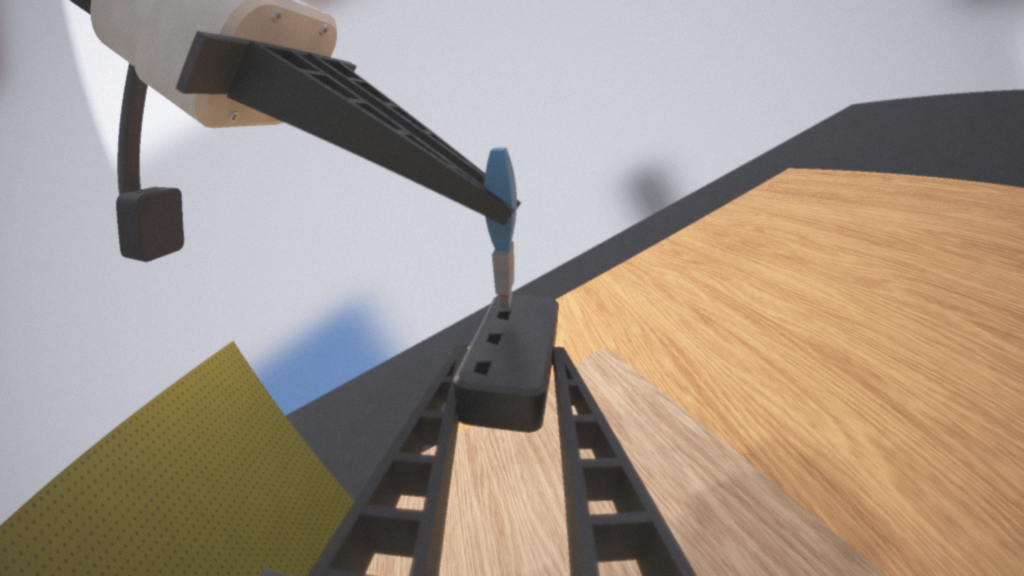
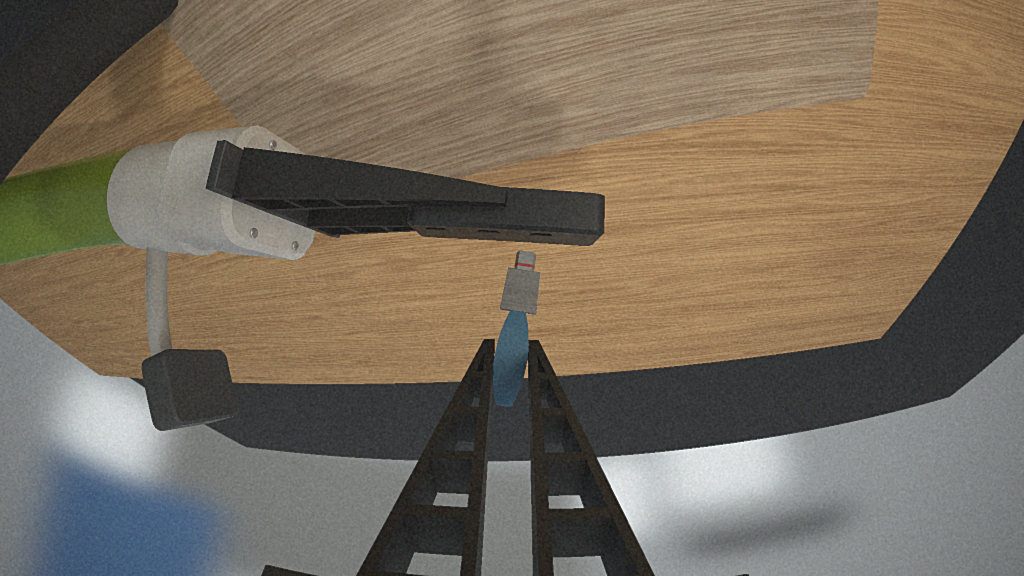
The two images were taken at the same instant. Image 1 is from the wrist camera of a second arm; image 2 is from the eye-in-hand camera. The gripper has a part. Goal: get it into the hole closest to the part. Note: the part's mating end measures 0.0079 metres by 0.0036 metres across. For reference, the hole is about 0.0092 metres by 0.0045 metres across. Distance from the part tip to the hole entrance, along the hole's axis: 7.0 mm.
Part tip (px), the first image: [506, 304]
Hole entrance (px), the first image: [503, 314]
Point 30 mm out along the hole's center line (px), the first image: [505, 243]
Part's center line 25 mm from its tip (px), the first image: [503, 243]
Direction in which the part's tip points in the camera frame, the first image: [0.04, 0.90, 0.44]
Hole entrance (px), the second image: [541, 234]
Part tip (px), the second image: [526, 252]
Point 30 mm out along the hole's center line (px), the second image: [537, 311]
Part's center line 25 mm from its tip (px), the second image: [517, 315]
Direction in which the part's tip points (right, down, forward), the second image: [0.15, -0.98, 0.13]
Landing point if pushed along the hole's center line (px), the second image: [527, 234]
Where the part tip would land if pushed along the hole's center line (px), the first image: [505, 320]
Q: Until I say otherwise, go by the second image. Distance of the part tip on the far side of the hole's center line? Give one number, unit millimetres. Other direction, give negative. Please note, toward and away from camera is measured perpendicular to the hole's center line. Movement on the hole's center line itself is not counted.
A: +1
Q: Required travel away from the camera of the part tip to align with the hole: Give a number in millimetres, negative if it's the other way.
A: -1
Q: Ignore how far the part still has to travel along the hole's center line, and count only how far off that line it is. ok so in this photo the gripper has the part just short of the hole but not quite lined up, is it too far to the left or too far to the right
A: too far to the left
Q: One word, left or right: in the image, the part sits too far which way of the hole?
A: left
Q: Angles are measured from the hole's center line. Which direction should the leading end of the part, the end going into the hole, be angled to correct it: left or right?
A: left
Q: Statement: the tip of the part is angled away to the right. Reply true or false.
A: true
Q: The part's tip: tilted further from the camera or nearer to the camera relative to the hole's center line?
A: Further
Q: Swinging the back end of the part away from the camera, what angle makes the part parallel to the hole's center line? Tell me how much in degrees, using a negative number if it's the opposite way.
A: +4
